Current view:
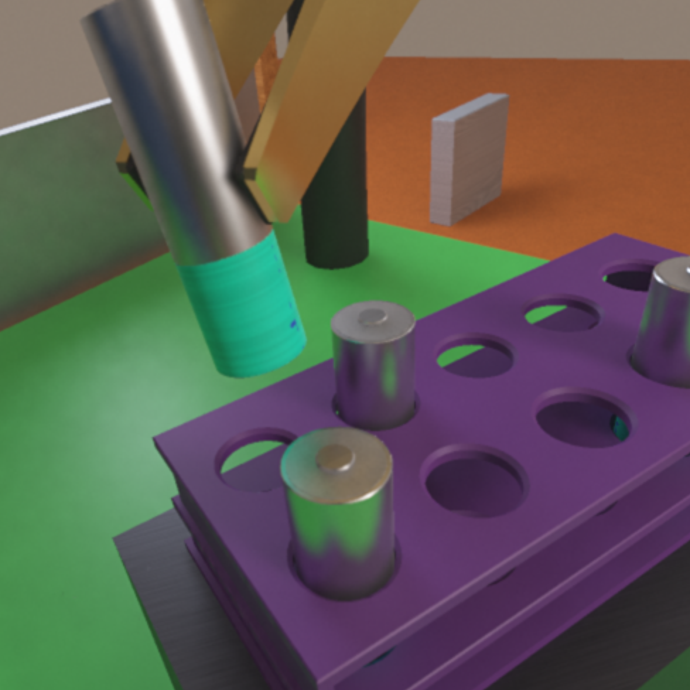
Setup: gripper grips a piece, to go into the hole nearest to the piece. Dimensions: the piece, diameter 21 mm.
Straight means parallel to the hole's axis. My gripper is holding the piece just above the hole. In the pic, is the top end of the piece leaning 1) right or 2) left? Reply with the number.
2

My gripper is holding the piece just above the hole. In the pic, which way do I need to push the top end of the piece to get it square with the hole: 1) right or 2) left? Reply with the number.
1

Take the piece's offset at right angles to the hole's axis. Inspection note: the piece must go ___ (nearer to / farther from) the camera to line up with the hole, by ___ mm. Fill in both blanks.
Farther from, 3.5 mm

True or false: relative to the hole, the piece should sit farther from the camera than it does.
True

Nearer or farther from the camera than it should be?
nearer

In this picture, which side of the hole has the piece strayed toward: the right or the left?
It has strayed toward the right.

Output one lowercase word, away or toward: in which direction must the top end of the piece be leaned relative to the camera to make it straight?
toward

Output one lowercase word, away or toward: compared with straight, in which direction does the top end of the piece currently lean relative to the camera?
away

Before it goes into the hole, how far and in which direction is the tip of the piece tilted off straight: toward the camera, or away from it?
7° toward the camera
